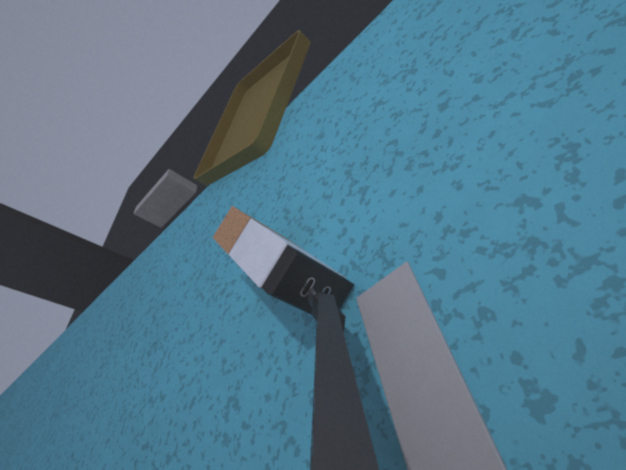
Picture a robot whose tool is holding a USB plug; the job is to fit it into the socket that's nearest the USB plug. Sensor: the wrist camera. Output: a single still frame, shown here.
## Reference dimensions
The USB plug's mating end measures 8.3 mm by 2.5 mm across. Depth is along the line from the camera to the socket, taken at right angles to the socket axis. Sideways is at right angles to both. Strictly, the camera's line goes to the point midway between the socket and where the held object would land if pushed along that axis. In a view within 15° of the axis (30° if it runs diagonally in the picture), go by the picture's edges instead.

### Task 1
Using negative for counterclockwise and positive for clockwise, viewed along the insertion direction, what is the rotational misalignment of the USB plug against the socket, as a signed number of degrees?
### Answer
-40°
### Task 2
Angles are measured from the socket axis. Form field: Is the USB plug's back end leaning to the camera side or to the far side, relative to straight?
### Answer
The back end leans 8° to the far side.
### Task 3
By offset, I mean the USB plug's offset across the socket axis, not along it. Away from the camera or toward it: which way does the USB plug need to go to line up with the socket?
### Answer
toward
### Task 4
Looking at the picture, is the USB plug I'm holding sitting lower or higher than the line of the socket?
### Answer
lower
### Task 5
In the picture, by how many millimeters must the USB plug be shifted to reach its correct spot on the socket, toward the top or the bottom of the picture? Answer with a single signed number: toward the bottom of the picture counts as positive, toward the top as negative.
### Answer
-2.0 mm
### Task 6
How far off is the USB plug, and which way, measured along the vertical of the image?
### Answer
2.0 mm toward the bottom
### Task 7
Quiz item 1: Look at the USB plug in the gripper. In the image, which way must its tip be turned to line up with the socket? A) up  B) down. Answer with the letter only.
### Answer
B
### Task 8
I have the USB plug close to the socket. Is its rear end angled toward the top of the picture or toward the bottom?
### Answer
Bottom
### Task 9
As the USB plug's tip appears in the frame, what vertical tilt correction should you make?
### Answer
Tip tilted down
